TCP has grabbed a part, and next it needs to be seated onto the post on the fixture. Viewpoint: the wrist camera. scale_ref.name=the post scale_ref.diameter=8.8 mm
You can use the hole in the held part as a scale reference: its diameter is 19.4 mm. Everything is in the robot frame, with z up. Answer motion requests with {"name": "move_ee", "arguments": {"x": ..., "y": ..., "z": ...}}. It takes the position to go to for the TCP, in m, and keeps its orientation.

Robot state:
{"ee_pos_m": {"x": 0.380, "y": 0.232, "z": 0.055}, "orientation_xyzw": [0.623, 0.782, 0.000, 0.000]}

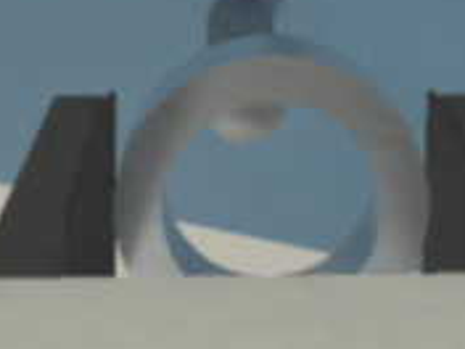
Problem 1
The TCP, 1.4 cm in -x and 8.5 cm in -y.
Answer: {"name": "move_ee", "arguments": {"x": 0.366, "y": 0.147, "z": 0.055}}
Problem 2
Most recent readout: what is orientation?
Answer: [0.623, 0.782, 0.000, 0.000]
